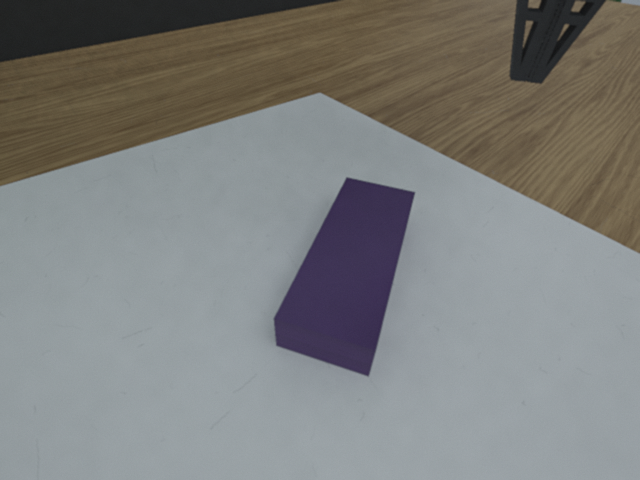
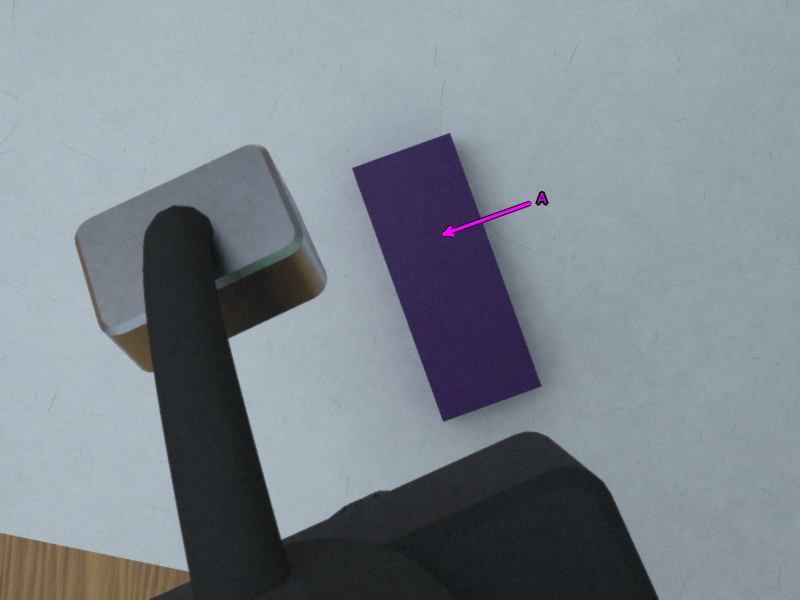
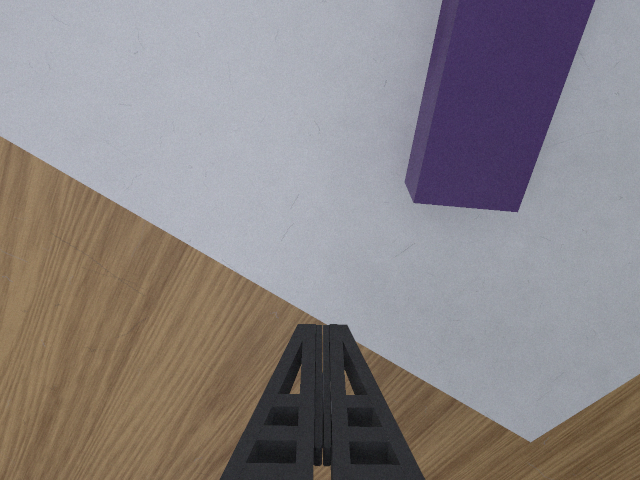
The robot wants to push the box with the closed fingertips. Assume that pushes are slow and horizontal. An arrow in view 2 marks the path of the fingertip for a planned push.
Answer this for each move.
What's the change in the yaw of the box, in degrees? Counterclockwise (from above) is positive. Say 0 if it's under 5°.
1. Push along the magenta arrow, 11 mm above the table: 21
